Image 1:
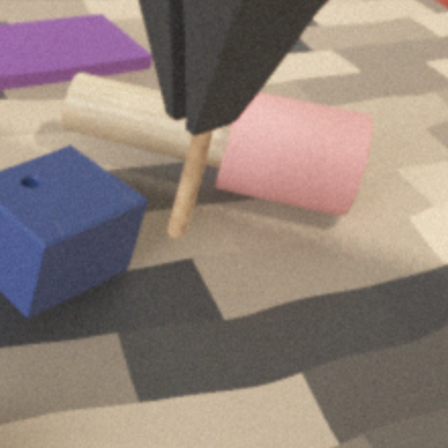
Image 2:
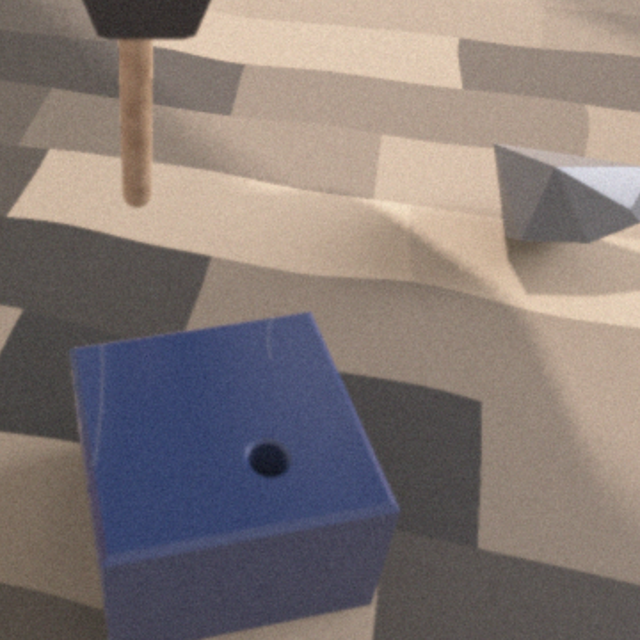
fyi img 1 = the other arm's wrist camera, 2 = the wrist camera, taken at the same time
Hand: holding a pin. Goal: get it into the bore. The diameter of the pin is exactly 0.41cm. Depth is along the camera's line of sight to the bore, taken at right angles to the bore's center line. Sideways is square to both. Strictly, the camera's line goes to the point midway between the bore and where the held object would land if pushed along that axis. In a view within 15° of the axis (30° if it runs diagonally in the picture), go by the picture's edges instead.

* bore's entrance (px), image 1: (30, 182)
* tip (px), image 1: (175, 236)
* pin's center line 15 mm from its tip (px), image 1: (191, 176)
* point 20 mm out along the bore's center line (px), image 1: (43, 109)
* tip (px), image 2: (137, 204)
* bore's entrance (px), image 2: (267, 457)
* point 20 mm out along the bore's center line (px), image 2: (282, 338)
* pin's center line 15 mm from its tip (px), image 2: (136, 115)
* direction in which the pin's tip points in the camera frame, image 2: [0.00, 0.78, 0.63]
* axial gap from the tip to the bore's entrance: 6.0 mm
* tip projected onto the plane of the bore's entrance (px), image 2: (138, 235)
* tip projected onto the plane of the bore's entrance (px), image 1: (168, 257)

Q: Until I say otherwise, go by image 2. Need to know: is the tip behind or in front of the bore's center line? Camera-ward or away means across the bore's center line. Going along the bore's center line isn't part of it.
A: behind

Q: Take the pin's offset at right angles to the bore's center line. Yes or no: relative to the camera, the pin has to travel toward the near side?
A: Yes

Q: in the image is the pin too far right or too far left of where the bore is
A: too far left

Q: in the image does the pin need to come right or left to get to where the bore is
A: right

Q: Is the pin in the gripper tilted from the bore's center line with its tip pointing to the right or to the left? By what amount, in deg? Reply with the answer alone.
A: 1° left

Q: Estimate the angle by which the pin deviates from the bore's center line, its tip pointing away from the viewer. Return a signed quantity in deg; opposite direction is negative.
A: 0
